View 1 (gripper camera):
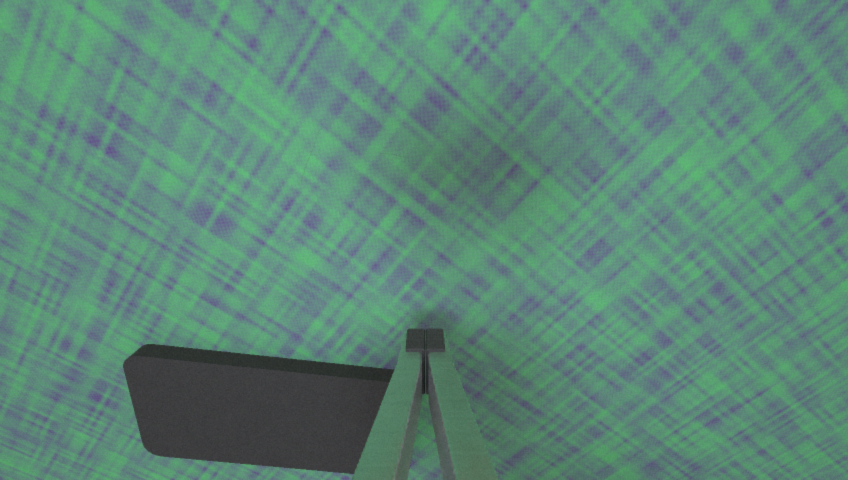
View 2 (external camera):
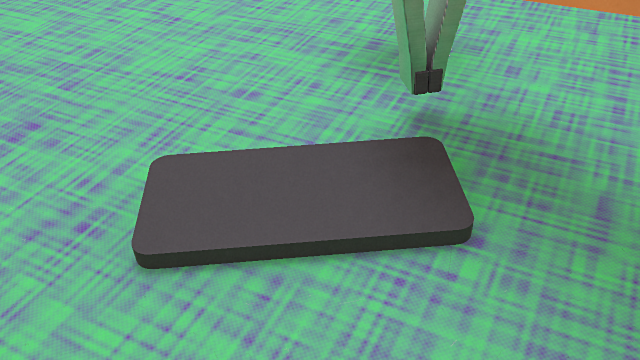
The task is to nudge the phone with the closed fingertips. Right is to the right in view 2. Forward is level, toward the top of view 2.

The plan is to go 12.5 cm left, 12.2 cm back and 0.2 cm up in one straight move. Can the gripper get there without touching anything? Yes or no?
Yes
